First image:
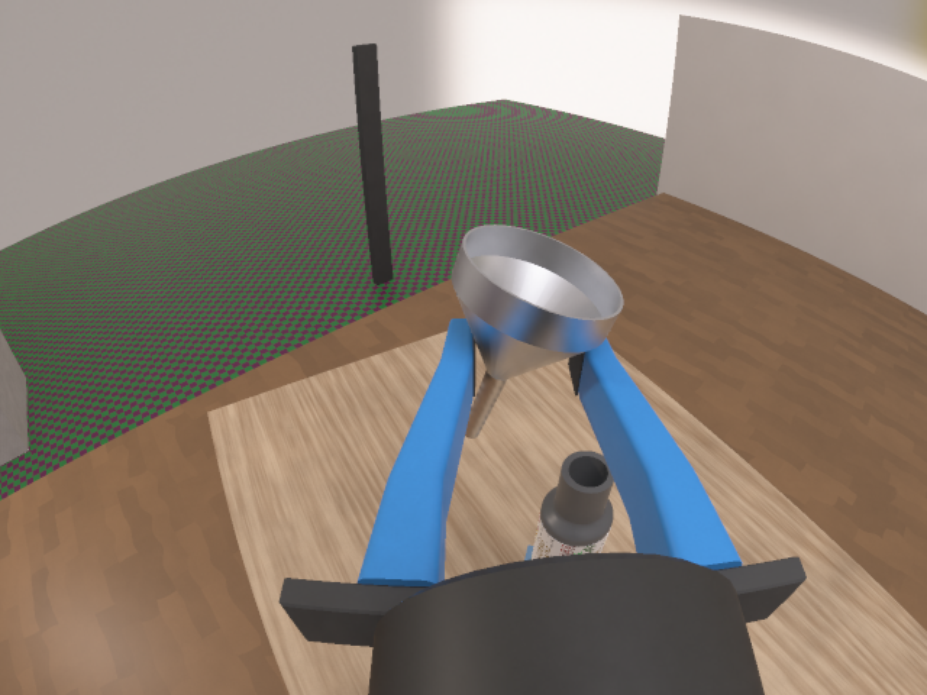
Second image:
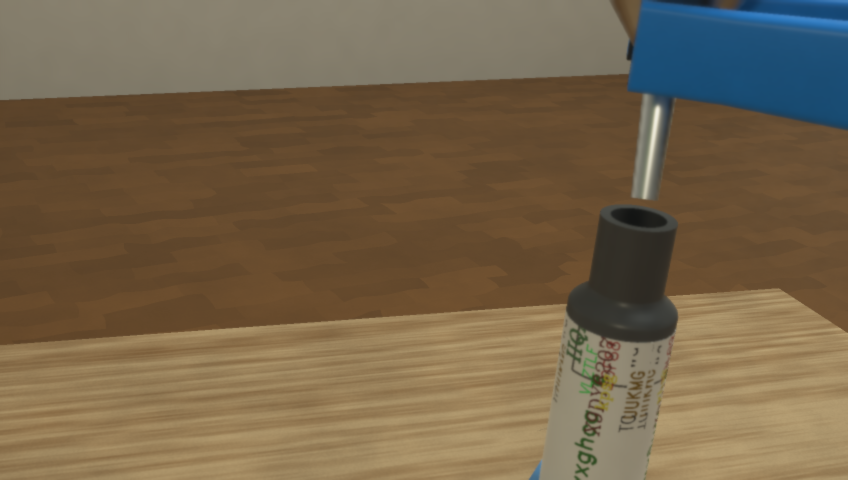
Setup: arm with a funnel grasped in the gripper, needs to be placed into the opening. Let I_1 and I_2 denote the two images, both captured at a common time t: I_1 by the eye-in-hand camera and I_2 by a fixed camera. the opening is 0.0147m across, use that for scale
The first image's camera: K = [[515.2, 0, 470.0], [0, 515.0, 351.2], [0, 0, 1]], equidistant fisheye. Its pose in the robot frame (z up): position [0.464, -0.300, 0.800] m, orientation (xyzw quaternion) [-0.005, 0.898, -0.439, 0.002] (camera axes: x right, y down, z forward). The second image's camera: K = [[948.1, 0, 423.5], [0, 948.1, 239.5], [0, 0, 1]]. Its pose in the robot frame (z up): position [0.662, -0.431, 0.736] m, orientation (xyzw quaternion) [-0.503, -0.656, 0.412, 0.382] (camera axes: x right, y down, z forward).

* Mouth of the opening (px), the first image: [588, 471]
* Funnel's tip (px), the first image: [470, 432]
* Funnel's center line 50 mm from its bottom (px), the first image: [525, 311]
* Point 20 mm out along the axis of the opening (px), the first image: [598, 433]
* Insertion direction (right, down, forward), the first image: [0.00, 0.79, 0.61]
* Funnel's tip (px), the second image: [644, 199]
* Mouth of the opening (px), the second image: [638, 217]
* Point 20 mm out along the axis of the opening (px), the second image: [652, 143]
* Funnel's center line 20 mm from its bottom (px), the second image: [657, 104]
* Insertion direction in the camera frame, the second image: [-0.09, 0.93, 0.37]
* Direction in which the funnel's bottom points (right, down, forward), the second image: [-0.13, 0.99, 0.07]
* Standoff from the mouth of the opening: 18.7 mm
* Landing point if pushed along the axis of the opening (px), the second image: [629, 279]
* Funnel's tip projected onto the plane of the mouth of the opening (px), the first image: [470, 467]
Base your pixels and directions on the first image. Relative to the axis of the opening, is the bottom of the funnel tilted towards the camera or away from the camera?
Towards
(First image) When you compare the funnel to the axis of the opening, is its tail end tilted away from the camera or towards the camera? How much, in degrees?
Away, 4°
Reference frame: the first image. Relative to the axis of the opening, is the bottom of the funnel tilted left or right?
Left
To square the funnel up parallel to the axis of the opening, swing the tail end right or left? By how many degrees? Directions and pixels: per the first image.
Left, 17°
